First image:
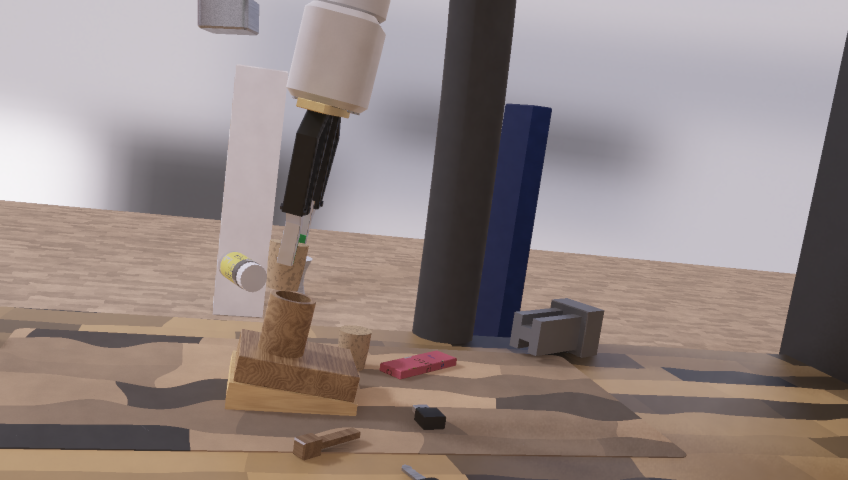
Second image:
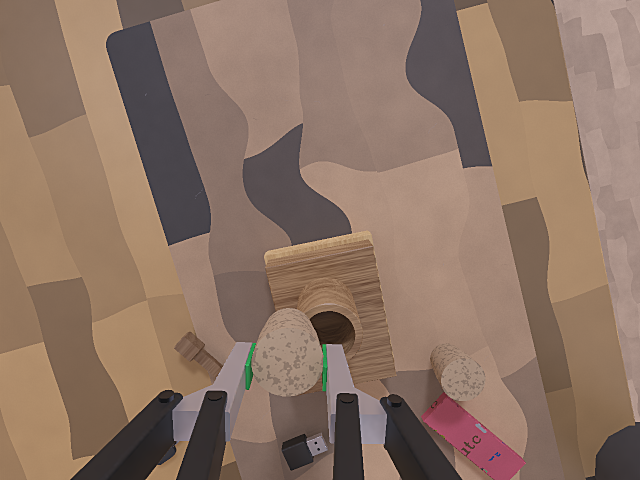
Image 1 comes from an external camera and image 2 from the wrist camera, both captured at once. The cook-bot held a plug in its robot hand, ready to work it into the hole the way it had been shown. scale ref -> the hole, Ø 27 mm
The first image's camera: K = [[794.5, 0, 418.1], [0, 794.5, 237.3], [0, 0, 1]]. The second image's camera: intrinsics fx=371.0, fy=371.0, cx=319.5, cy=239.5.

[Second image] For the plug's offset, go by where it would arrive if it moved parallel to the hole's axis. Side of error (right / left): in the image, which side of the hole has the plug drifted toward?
Left
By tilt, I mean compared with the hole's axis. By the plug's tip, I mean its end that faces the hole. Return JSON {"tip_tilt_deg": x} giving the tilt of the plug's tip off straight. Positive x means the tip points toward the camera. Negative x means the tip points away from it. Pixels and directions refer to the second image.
{"tip_tilt_deg": -5}
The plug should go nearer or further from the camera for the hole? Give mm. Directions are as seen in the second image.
Further, 6.7 mm.
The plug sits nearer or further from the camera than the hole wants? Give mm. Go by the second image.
Nearer, 6.7 mm.
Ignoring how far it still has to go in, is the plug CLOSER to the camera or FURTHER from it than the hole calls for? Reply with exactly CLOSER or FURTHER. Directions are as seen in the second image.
CLOSER
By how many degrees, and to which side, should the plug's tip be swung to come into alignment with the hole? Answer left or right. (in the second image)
3 degrees, right
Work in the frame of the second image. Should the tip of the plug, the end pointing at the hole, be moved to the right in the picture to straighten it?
Yes
